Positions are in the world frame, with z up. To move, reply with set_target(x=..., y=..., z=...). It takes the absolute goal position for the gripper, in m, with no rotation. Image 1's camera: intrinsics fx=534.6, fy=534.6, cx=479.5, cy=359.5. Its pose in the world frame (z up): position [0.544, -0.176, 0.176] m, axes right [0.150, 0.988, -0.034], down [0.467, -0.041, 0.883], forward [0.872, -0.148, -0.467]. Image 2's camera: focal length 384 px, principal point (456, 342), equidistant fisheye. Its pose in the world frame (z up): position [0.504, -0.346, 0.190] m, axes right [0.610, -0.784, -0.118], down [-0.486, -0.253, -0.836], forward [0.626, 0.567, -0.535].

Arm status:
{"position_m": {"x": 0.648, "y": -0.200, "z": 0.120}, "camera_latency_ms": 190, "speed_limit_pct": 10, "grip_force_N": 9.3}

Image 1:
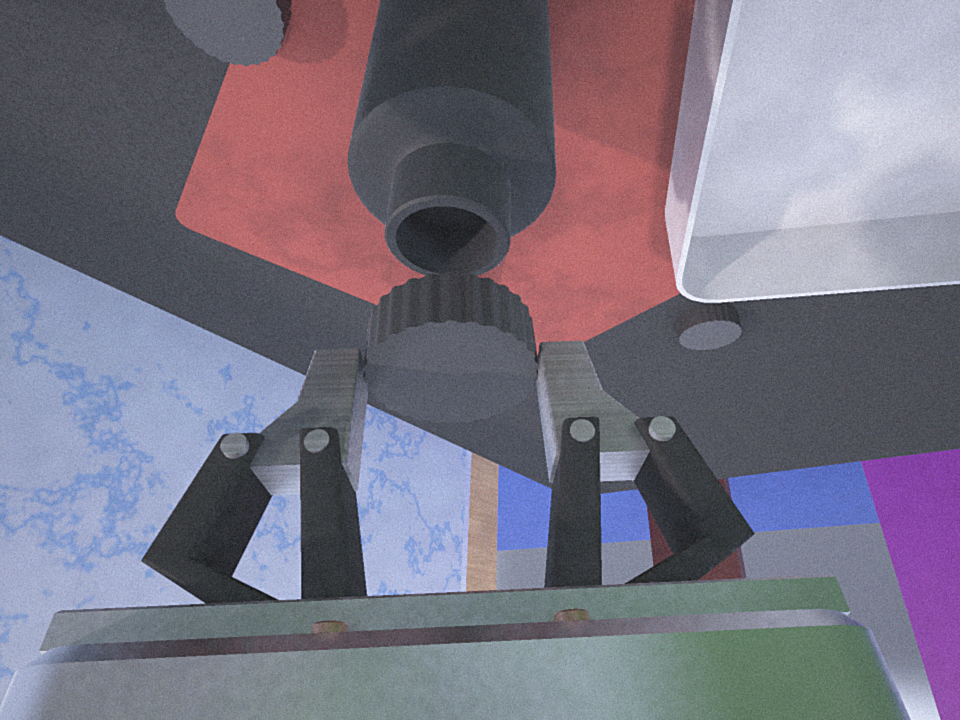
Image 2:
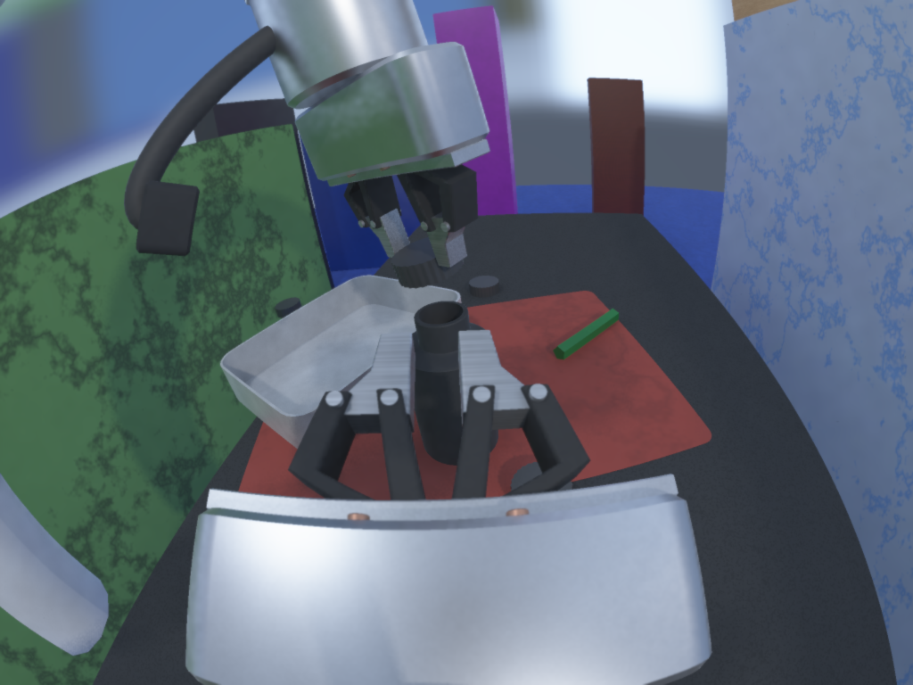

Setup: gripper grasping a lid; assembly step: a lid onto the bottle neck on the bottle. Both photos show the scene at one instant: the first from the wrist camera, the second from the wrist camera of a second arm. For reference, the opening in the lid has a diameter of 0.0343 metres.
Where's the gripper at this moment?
{"x": 0.648, "y": -0.200, "z": 0.120}
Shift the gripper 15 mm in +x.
set_target(x=0.663, y=-0.200, z=0.120)
